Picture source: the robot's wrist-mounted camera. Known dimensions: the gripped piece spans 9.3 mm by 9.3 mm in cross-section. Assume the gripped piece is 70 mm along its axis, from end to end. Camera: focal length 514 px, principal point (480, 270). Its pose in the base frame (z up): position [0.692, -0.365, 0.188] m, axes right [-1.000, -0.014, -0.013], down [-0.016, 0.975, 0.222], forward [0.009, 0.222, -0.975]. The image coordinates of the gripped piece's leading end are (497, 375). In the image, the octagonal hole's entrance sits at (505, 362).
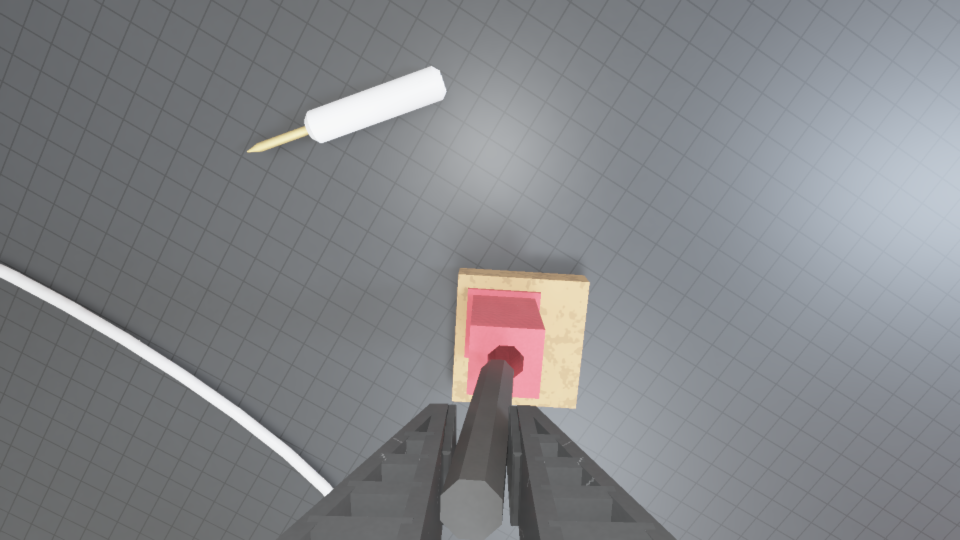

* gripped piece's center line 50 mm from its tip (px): (482, 452)
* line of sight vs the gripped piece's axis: 17 degrees
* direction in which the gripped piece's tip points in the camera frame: [0.09, -0.09, 0.99]
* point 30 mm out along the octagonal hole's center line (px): (509, 412)
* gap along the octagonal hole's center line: 6.5 mm
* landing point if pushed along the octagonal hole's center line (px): (496, 366)
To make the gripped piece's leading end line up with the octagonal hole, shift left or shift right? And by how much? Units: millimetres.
right, 2.6 mm
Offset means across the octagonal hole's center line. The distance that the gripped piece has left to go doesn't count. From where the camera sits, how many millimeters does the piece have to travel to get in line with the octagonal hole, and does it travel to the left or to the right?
2.6 mm, to the right
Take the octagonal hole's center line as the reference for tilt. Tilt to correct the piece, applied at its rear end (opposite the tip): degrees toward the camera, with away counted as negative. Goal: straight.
-8°
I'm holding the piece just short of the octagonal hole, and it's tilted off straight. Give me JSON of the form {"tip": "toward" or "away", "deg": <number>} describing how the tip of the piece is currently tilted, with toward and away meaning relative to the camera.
{"tip": "away", "deg": 8}
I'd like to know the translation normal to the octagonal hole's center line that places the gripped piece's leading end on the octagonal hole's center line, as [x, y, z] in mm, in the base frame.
[-2.5, -1.2, 0.0]
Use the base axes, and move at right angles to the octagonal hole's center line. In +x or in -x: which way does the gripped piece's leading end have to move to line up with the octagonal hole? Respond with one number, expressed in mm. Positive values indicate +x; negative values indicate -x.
-2.5
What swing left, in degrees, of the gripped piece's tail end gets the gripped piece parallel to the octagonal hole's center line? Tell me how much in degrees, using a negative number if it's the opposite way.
-4
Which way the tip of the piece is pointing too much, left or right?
It points too much to the right.
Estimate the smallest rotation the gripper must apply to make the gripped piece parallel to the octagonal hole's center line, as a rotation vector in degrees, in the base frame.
[-8, -5, 0]
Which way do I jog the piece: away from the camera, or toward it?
toward
